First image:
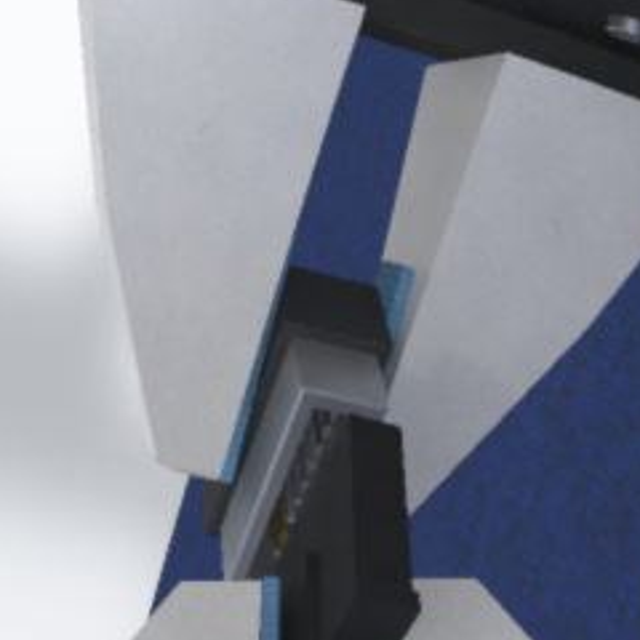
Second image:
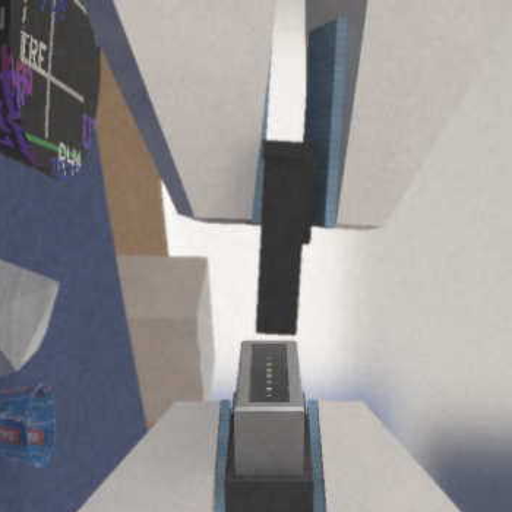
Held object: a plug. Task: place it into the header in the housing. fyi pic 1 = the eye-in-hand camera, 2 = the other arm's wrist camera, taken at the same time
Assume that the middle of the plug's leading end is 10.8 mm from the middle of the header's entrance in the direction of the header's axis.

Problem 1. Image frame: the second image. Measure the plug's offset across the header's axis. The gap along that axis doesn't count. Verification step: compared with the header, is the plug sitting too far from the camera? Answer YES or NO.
NO
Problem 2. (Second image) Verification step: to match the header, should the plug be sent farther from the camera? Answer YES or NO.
YES
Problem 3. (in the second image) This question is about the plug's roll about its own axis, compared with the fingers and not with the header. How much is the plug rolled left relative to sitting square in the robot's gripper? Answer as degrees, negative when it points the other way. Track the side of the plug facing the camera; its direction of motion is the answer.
19.8
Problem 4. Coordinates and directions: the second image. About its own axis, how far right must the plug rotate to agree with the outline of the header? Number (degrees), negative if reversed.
0.0
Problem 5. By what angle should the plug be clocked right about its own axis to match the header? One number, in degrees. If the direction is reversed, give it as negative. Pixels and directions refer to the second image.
0.0
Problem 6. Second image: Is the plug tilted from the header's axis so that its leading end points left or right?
Left
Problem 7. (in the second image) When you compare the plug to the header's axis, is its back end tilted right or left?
Right
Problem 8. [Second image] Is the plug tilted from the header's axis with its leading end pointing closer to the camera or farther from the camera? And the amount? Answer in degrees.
Closer, 7.6°
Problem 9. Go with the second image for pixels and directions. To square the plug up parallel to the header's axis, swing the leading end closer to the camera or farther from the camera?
Farther
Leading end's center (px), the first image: (332, 502)
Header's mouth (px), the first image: (302, 501)
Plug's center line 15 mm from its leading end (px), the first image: (334, 621)
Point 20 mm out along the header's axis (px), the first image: (321, 631)
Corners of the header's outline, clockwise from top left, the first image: (313, 407), (365, 419), (293, 586), (245, 577)
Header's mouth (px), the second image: (269, 369)
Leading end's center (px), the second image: (274, 318)
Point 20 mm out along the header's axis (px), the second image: (269, 238)
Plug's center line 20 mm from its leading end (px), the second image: (283, 169)
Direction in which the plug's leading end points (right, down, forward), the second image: [-0.05, 0.94, 0.33]
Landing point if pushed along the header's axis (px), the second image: (274, 392)
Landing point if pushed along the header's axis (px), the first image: (321, 438)
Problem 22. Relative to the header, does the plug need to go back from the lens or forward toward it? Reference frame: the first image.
Back from the lens, 7.9 mm.
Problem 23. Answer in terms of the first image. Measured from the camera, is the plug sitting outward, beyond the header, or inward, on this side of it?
Inward
